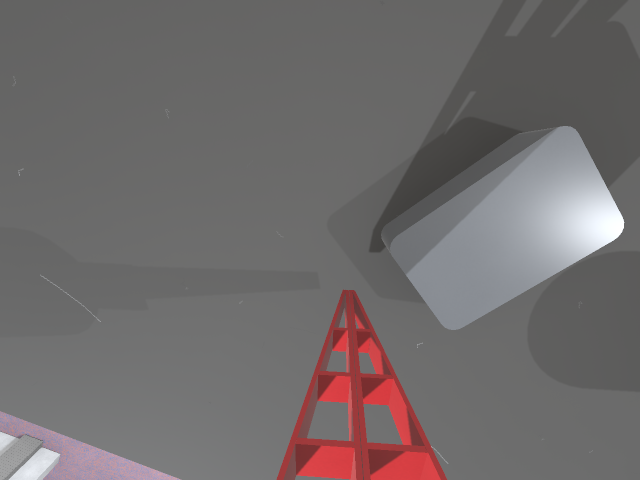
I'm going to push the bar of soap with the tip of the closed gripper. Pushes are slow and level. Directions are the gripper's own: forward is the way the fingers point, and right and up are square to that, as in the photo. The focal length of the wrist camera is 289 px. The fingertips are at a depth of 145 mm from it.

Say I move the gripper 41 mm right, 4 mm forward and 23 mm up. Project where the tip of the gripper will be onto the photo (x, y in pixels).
(438, 258)

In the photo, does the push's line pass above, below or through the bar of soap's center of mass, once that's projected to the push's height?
Through it

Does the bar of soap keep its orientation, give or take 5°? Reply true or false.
true

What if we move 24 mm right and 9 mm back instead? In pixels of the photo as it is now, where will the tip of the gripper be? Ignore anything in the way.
(399, 312)

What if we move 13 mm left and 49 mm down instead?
(319, 367)

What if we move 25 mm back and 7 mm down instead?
(349, 345)
